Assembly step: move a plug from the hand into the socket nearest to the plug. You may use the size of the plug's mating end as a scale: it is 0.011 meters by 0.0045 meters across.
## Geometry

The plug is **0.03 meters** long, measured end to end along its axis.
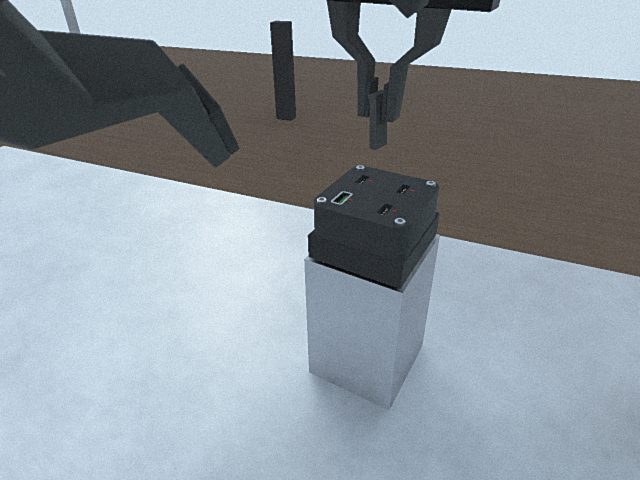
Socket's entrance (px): (362, 179)
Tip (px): (378, 146)
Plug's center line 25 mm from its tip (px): (378, 101)
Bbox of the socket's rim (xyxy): [354, 175, 370, 184]
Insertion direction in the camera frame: [0.02, 0.84, 0.54]
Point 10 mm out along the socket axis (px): (362, 163)
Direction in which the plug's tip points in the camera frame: [0.06, 0.87, 0.49]
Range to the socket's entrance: 26.0 cm
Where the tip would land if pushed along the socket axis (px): (376, 180)
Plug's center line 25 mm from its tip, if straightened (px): (380, 102)
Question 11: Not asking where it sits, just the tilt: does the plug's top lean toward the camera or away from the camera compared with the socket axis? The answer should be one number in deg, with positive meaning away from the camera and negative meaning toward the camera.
3
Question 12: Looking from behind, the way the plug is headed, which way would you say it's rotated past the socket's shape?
Clockwise.
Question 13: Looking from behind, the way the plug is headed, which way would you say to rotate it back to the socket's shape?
Counterclockwise.
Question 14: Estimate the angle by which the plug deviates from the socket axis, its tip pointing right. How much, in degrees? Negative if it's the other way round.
3
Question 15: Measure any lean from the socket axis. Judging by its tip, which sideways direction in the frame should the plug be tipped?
Left
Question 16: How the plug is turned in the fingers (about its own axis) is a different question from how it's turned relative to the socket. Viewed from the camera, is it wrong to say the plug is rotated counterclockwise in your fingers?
Yes
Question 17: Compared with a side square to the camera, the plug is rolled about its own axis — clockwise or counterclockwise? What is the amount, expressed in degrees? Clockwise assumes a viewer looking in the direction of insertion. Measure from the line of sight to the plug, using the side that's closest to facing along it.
Clockwise, 35°
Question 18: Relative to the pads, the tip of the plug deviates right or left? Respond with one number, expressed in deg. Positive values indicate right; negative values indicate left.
5
